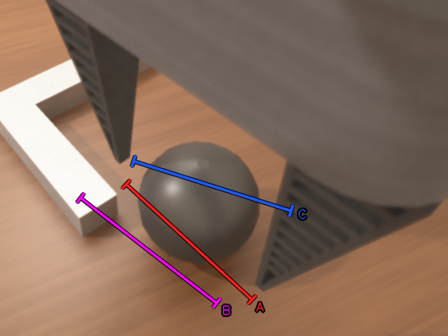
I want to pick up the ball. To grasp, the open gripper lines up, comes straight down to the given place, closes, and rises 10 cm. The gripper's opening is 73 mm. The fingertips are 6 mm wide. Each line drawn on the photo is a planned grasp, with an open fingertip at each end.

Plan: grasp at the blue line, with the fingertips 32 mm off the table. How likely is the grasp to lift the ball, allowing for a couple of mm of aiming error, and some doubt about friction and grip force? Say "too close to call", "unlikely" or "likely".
likely
